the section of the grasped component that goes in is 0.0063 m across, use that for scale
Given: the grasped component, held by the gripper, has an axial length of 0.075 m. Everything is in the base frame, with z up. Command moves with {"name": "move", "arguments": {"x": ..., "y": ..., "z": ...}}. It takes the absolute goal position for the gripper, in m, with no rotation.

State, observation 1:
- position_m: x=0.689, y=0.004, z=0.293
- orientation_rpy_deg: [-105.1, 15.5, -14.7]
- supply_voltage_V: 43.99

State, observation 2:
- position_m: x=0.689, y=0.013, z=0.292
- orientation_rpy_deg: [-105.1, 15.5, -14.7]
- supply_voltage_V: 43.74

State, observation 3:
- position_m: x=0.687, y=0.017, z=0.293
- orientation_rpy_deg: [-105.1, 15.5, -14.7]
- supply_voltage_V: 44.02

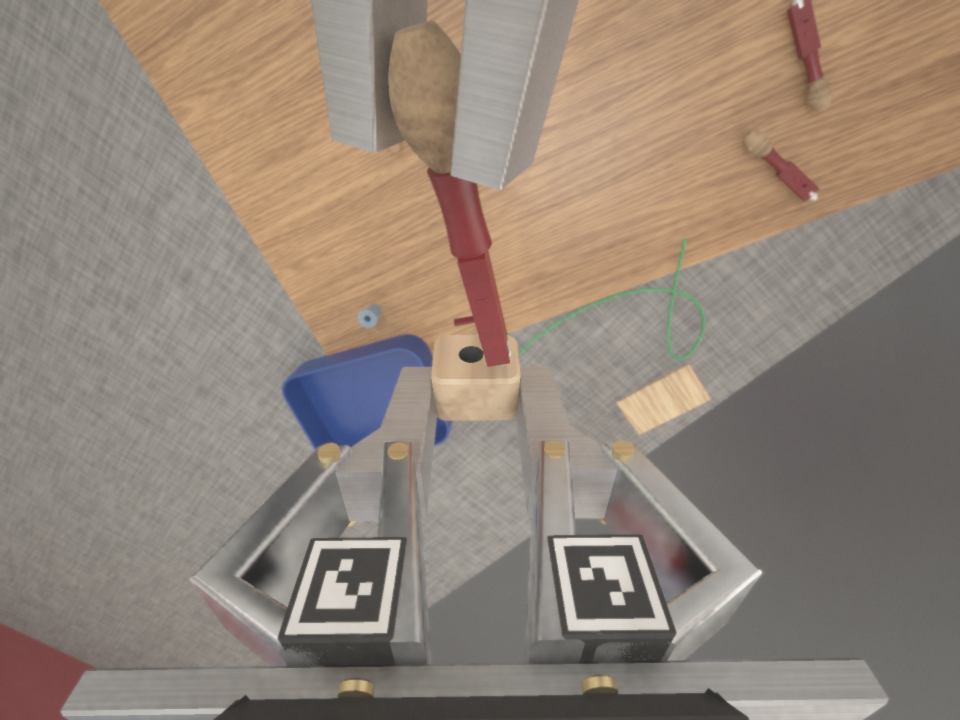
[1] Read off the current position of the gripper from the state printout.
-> x=0.687, y=0.017, z=0.293
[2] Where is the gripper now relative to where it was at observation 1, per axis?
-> x=-0.002, y=0.013, z=0.000
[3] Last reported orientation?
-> [-105.1, 15.5, -14.7]
